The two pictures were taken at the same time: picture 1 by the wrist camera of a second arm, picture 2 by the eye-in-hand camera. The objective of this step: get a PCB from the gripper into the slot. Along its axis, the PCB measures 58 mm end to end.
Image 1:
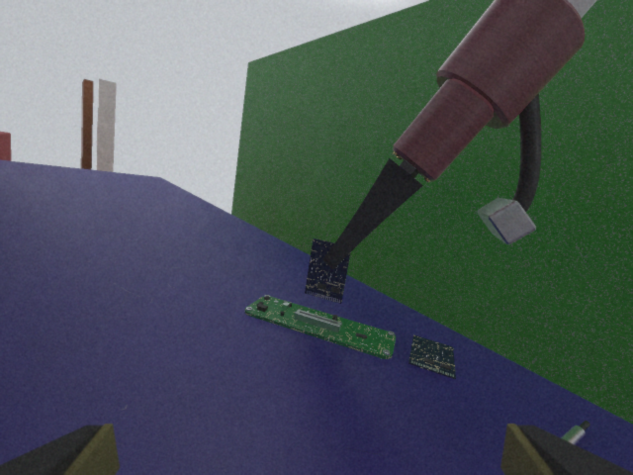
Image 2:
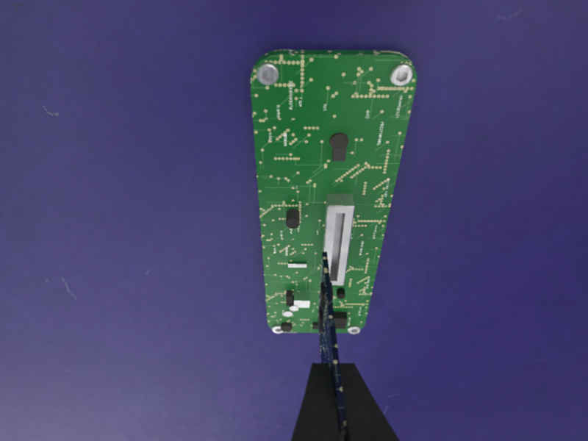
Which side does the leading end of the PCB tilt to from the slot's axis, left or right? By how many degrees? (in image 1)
Right, 1 degree
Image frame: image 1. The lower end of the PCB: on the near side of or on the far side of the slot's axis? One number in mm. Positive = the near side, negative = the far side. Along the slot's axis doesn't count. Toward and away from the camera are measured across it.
-6.5
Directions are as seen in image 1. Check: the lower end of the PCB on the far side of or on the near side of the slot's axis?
Far side
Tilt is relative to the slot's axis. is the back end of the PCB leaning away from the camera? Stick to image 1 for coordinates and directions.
no
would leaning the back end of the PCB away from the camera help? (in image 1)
yes
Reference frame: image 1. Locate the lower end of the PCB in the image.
(322, 298)
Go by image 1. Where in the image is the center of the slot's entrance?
(318, 317)
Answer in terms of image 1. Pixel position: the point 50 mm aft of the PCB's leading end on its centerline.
(330, 250)
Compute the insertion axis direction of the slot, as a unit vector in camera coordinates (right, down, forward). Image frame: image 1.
[-0.16, 0.97, 0.20]
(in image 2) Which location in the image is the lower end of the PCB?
(321, 286)
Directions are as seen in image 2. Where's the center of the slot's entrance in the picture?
(336, 249)
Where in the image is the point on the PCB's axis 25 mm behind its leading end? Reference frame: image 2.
(327, 347)
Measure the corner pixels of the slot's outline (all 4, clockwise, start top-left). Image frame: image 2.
(336, 212), (345, 213), (337, 281), (329, 281)
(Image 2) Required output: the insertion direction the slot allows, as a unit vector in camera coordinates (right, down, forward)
[0.01, -0.70, 0.72]
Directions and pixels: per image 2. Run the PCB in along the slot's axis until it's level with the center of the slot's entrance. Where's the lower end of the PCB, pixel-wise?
(320, 250)
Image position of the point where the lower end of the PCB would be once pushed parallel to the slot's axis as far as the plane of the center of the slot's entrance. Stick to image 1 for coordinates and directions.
(319, 314)
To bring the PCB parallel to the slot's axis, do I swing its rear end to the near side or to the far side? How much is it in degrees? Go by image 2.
0 degrees
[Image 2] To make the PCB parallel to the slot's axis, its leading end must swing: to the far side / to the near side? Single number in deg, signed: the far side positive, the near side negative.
0
